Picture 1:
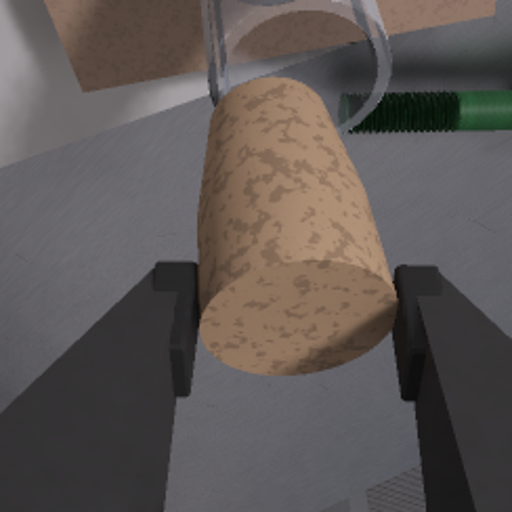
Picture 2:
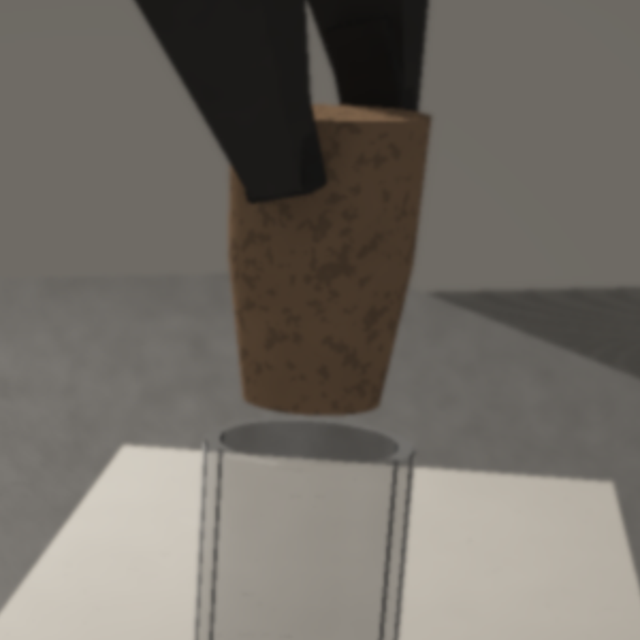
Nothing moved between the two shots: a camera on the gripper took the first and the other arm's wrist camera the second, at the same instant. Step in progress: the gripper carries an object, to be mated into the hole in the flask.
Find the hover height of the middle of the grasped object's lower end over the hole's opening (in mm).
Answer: 9.0 mm
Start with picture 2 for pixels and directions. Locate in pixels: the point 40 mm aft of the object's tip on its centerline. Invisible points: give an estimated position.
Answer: (327, 148)
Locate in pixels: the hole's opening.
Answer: (308, 442)
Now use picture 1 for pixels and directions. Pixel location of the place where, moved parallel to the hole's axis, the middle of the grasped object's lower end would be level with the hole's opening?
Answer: (263, 94)
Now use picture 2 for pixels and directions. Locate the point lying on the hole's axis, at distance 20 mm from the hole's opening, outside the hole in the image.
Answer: (316, 324)
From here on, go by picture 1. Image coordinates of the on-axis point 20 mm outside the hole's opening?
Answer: (315, 151)
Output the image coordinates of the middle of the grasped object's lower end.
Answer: (268, 125)
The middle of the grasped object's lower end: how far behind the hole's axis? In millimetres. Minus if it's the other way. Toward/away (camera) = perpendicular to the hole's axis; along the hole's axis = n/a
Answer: 1.7
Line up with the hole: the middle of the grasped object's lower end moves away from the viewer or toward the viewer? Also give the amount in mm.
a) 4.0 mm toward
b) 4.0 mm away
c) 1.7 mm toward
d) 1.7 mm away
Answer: c
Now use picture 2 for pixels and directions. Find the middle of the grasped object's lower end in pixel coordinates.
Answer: (311, 399)
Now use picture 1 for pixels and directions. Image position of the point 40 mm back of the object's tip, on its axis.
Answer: (295, 295)
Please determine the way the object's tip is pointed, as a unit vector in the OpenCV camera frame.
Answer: [-0.10, -0.81, 0.58]
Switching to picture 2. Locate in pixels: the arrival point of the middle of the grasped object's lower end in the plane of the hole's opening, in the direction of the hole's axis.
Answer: (307, 453)
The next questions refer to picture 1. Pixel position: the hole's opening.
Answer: (300, 79)
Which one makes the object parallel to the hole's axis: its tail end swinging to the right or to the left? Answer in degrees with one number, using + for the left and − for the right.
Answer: 0
